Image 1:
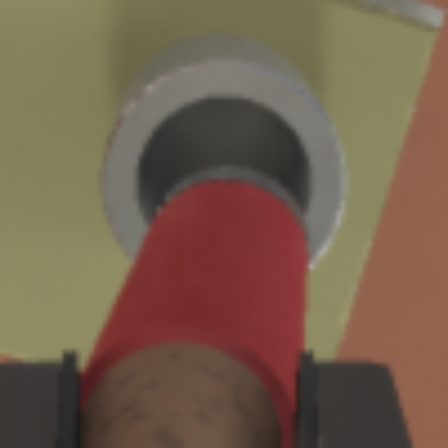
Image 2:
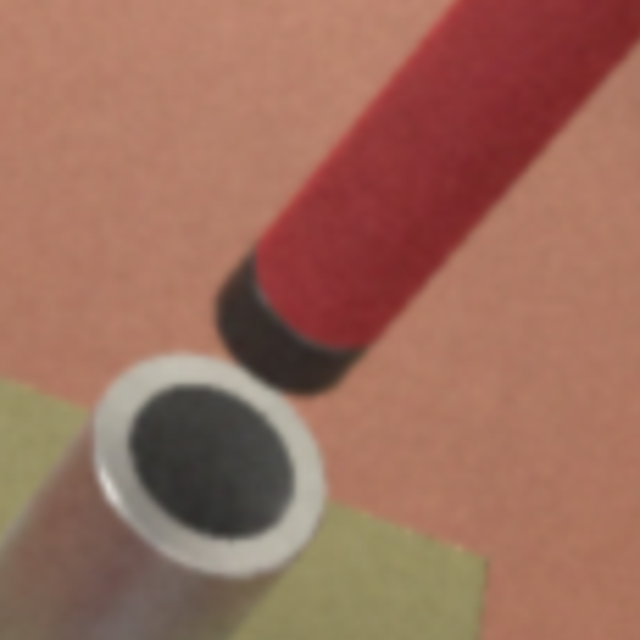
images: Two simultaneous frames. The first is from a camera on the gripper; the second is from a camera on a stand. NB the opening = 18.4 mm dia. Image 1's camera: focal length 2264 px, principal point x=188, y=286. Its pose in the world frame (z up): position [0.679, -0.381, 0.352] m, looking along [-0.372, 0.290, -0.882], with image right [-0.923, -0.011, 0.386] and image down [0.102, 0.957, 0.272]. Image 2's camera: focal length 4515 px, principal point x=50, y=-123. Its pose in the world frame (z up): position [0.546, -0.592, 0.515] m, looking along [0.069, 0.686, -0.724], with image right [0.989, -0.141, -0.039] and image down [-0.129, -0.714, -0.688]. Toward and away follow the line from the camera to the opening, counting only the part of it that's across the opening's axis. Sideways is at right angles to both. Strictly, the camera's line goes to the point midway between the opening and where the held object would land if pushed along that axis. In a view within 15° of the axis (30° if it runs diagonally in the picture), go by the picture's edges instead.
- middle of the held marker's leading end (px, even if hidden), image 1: x=229, y=243
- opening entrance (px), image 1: x=223, y=183
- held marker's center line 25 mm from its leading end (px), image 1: x=217, y=294
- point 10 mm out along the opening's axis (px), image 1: x=225, y=196
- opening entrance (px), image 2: x=212, y=461
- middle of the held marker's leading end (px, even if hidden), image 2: x=278, y=336
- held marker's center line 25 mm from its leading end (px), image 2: x=396, y=196
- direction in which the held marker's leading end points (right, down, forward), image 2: [-0.42, 0.60, 0.68]
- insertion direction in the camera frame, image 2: [-0.36, 0.59, 0.72]
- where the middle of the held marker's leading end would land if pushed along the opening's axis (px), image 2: x=205, y=431
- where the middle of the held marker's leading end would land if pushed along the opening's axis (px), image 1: x=226, y=215

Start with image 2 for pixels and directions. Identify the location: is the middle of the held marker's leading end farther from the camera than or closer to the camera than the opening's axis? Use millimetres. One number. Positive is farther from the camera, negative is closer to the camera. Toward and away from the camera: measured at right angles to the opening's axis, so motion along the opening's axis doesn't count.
+2

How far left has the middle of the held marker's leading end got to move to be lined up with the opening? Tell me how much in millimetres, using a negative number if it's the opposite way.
-2

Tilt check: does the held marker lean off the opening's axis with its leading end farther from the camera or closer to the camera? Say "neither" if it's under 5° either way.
neither

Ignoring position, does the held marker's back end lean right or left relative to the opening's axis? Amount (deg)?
2° right

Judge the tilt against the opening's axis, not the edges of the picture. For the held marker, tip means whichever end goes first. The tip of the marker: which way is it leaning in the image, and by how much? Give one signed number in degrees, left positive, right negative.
2°

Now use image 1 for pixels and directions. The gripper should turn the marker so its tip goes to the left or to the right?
So the tip goes to the left.

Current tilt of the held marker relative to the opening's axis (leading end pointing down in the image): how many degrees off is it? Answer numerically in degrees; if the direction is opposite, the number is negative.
-1
